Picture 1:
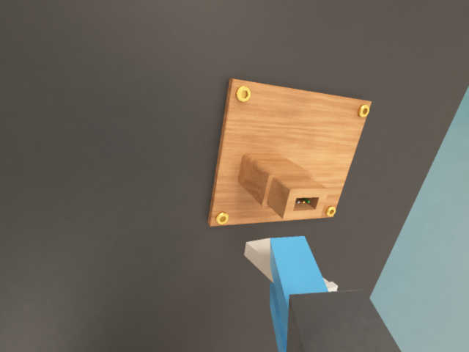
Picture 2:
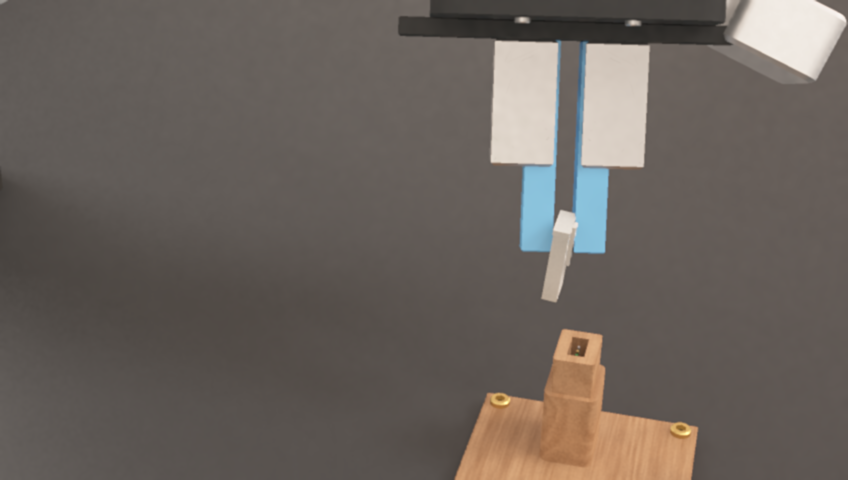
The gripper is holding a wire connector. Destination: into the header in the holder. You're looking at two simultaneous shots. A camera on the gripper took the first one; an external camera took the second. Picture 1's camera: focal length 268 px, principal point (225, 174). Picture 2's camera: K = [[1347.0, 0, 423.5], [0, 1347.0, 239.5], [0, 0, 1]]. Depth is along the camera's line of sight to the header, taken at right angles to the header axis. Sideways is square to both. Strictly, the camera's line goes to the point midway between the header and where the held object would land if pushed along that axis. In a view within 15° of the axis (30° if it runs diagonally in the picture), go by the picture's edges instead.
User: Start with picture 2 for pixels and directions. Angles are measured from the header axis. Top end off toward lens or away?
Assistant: toward
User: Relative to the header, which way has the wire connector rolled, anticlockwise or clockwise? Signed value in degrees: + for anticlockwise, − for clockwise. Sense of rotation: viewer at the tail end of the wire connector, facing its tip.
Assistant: -1
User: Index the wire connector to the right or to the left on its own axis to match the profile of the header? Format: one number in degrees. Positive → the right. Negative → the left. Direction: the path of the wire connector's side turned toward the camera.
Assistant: 1
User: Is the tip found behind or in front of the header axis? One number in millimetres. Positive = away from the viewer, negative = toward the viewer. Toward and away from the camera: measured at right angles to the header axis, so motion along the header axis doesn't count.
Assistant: 23.7
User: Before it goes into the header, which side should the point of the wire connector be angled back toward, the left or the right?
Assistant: It should be angled back toward the right.
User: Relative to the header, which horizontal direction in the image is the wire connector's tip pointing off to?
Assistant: Left
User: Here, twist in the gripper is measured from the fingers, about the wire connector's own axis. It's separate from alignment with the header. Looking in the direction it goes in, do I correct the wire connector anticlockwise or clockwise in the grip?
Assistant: anticlockwise
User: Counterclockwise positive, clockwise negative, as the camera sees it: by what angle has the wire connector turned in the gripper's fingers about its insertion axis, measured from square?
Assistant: -15°
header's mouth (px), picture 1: (306, 204)
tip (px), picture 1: (256, 245)
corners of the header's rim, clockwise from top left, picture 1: (296, 198), (319, 197), (315, 209), (292, 211)
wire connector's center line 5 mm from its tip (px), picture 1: (265, 253)
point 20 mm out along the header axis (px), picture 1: (344, 232)
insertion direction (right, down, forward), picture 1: [-0.37, -0.38, 0.85]
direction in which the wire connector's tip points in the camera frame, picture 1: [-0.49, -0.27, 0.83]
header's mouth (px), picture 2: (578, 346)
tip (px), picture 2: (551, 292)
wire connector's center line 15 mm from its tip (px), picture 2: (558, 256)
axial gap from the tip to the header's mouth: 5.7 mm
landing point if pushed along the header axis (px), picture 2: (550, 306)
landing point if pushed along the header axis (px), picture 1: (249, 236)
